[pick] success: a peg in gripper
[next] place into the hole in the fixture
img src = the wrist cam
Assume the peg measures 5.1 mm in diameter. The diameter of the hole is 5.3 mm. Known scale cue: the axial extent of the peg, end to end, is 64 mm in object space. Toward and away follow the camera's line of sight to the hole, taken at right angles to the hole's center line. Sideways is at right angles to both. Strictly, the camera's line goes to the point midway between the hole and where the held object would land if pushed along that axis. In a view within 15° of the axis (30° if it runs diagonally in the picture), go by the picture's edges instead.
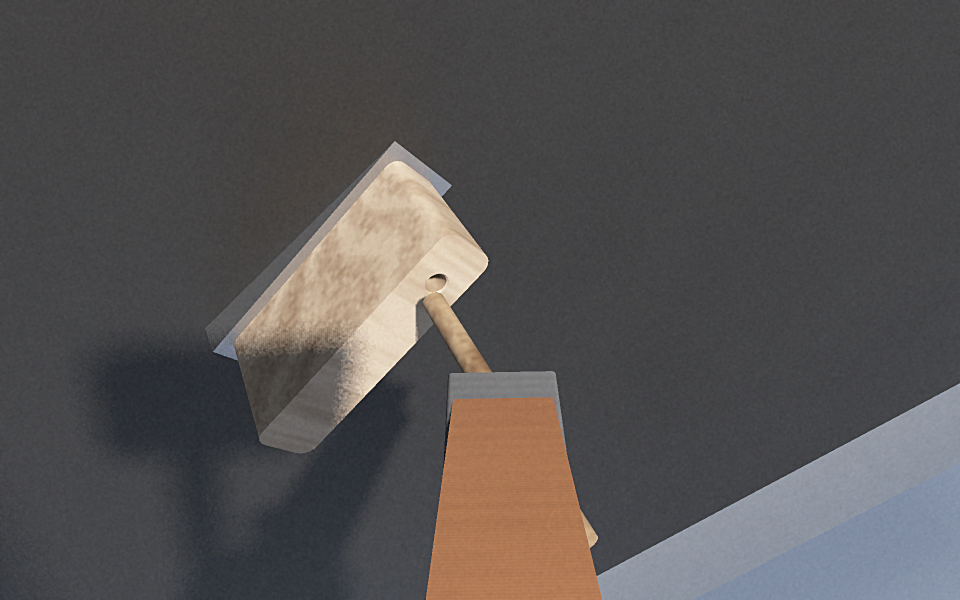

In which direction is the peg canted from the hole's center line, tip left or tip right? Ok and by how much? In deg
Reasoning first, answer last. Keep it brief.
Tip at [433, 301]
20 mm back along its center line: [470, 360]
If it were straight, that would be at [470, 360]
The difference has a component of 0.0 px left
At about 4.9 px/mm, that's 0.0 / 4.9 = 0.0 mm
Its tail end leans asin(0.0 / 20) = 0° that way
So: 0°

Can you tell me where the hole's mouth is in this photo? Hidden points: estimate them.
[436, 284]

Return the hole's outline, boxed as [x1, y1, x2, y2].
[426, 275, 447, 293]

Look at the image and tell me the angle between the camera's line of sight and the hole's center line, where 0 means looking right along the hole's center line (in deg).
45°

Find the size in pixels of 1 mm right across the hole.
4.3

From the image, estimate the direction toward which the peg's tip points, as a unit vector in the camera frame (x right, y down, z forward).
[-0.43, -0.61, 0.67]

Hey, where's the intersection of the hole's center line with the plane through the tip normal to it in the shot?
[444, 297]

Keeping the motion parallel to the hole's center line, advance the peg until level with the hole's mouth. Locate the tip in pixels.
[425, 288]
